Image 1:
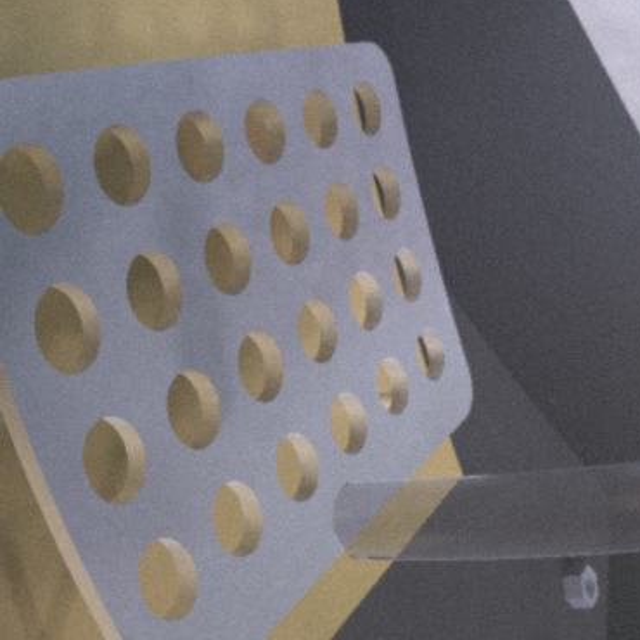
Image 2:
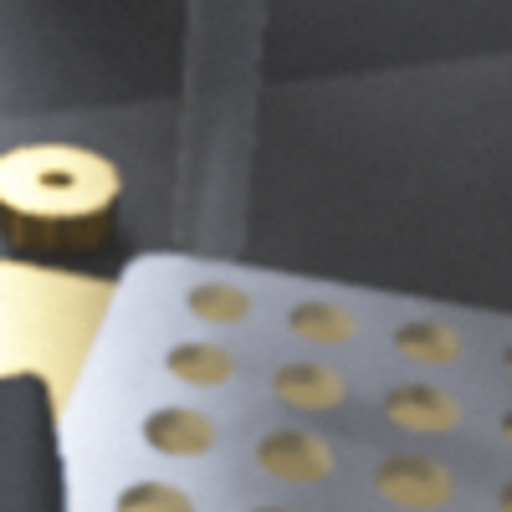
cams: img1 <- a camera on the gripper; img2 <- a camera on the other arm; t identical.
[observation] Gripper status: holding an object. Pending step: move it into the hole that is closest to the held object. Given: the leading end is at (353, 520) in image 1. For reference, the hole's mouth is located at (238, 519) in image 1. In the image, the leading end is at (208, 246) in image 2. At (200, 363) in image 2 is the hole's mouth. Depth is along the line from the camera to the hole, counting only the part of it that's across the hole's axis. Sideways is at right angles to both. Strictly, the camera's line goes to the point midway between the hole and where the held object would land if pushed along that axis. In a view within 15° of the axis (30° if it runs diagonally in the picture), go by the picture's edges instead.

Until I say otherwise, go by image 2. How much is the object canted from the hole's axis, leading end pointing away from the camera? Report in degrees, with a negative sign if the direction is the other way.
0

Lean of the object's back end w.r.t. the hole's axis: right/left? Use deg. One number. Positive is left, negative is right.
0

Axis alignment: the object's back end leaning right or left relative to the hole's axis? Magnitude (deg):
0°

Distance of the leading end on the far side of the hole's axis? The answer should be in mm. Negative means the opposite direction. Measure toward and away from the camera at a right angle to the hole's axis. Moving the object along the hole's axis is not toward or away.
-0.1

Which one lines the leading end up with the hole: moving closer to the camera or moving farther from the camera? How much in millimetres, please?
Farther, 0.1 mm
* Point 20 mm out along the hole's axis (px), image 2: (206, 280)
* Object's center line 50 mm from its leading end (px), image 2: (226, 18)
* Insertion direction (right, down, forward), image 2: [-0.02, 0.93, 0.38]
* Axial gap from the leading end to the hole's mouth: 28.0 mm
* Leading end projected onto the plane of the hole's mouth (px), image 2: (200, 363)
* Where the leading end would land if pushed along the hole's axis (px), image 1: (238, 518)

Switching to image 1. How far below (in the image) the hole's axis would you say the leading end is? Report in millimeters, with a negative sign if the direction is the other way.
-0.1
